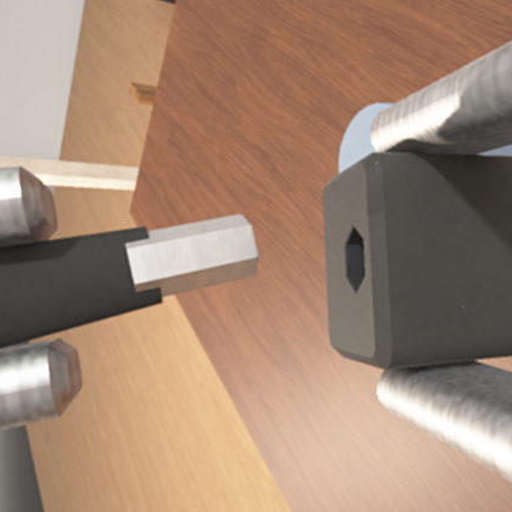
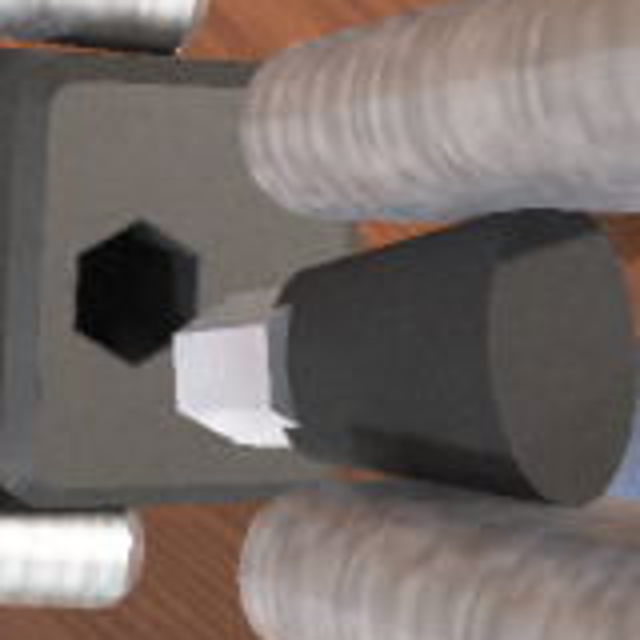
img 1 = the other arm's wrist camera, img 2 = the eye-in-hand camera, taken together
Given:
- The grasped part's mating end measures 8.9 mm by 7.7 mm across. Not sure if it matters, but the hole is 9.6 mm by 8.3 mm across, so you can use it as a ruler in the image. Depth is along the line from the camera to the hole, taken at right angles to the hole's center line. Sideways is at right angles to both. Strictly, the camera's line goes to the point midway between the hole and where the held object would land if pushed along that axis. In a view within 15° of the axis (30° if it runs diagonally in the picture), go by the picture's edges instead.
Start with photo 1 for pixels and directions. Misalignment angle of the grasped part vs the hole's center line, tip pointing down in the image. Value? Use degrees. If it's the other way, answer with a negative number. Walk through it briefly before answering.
Tip at (249, 244)
20 mm back along its center line: (95, 276)
If it were straight, that would be at (92, 248)
The difference has a component of 28.2 px down in the image
At about 7.85 px/mm, that's 28.2 / 7.85 = 3.6 mm
Its back end leans asin(3.6 / 20) = 10° that way, so its tip points up in the image
=> -10
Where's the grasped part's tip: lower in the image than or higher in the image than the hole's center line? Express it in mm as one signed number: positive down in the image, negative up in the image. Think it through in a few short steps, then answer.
Tip at (249, 244), hole at (354, 258)
Gap along the axis ≈ 15.0 mm
Pushed straight in, it lands at (351, 241)
Its miss has a component of 17.1 px up in the image
Scale that way ≈ 6.81 px/mm
Offset = 17.1 / 6.81 = 2.5 mm
=> -2.5
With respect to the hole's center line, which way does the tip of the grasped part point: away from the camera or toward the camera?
away
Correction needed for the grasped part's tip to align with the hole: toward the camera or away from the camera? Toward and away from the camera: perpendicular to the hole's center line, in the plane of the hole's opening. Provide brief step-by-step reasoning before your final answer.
Photo 1: tip at (249, 244), hole at (354, 258)
Photo 2: tip at (234, 369), hole at (137, 293)
Let g be the gap along the axis, d the offset away from photo 1's camera, and s the offset downward in photo 1
s ≈ -2.5 mm
In photo 1 it looks 14.5 mm out along the axis: 0.95 g + 0.32 d = 14.5
In photo 2 it looks 7.0 mm out along the axis: 0.37 g + 0.9 d - 0.25 s = 7.0
Solving: g = 14.9 mm, d = 0.9 mm
=> toward
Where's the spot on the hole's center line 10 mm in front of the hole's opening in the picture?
(286, 261)
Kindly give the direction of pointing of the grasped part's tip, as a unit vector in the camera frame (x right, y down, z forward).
[0.90, -0.19, 0.40]
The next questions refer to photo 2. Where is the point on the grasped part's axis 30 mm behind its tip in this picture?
(458, 356)
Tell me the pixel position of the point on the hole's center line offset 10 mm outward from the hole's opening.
(193, 314)
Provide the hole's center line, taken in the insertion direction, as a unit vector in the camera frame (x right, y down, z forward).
[-0.35, -0.11, 0.93]
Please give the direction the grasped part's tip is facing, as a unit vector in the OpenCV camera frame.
[-0.30, 0.08, 0.95]
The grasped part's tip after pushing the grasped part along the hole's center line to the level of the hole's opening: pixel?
(146, 331)
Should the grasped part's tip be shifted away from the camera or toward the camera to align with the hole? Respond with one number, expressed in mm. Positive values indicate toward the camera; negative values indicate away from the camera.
+1.6
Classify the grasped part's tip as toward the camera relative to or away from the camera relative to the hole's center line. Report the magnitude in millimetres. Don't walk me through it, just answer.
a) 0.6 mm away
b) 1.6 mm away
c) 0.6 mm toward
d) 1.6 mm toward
b
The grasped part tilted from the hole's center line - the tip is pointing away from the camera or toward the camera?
away
